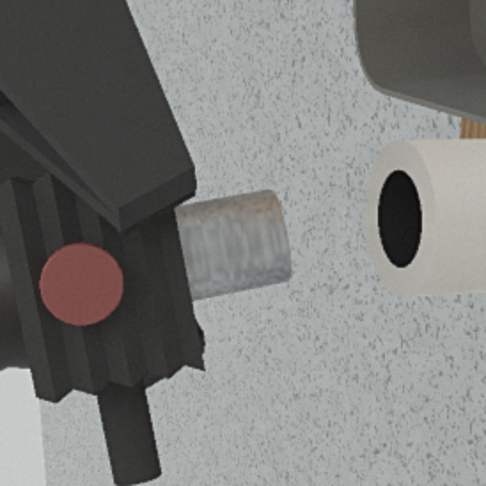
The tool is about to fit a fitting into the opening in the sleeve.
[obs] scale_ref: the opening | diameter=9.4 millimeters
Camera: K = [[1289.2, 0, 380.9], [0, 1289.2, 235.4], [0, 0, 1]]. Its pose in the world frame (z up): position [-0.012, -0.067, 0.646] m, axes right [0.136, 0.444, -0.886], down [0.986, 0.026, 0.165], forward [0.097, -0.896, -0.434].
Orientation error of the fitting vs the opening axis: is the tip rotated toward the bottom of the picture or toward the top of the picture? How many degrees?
9 deg up
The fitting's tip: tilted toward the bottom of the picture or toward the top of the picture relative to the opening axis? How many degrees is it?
9 deg up
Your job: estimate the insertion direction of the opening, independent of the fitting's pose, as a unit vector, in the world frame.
[0.13, 0.00, -0.99]
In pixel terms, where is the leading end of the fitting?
[280, 234]
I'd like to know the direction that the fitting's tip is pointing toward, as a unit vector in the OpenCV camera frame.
[0.96, -0.19, 0.22]
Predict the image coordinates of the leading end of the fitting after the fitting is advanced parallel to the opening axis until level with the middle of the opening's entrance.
[416, 229]
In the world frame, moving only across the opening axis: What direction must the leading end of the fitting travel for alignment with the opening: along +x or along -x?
-x
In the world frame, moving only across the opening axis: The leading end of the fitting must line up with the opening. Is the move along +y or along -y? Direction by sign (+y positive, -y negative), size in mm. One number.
-3.4
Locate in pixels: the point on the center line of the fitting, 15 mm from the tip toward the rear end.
[110, 268]
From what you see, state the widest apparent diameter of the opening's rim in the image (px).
98
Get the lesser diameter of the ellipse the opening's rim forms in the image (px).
44
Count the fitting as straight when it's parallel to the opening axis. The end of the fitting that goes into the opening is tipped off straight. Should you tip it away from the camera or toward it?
away
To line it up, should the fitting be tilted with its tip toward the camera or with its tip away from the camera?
Tilt it 13° with its tip away from the camera.
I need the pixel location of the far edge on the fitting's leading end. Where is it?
[273, 233]
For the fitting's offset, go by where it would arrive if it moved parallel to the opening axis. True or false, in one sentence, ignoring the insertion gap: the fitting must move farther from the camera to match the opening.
True, it must move farther from the camera.
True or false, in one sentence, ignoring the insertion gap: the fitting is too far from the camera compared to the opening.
False, it is not too far from the camera.
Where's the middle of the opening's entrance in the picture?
[399, 218]
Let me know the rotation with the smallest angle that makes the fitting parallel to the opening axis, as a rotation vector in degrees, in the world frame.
[-12, -9, -2]
